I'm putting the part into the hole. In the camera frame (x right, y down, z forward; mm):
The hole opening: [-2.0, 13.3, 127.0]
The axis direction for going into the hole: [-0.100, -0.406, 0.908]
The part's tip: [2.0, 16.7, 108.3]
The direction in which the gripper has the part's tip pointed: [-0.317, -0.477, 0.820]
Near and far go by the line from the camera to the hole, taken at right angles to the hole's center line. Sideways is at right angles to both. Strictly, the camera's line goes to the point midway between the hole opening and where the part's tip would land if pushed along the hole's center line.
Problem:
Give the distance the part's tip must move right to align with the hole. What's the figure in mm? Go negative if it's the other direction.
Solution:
-3
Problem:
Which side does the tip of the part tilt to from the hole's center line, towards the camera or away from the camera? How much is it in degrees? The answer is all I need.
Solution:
7.9° towards
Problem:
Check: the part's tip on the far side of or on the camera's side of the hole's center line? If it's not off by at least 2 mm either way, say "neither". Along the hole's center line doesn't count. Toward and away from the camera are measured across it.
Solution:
camera's side
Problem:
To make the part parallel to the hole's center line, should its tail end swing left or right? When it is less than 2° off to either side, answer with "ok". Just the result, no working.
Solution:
left
